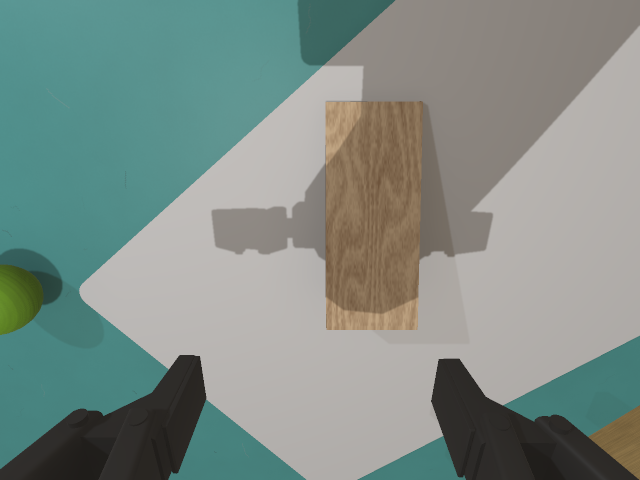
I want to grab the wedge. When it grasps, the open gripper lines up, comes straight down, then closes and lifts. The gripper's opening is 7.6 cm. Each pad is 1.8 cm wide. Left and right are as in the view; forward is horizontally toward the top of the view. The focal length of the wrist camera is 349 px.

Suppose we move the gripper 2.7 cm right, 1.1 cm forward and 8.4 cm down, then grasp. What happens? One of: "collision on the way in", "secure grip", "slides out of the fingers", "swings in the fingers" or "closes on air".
secure grip

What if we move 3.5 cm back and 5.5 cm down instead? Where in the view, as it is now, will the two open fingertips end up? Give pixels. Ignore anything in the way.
(246, 348) and (394, 350)

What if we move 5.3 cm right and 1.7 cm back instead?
(363, 416) and (581, 419)

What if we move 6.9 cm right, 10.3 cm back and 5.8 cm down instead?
(371, 438) and (499, 440)

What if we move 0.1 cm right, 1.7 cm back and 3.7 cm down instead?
(237, 344) and (407, 346)

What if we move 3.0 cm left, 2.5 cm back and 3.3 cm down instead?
(166, 364) and (336, 367)
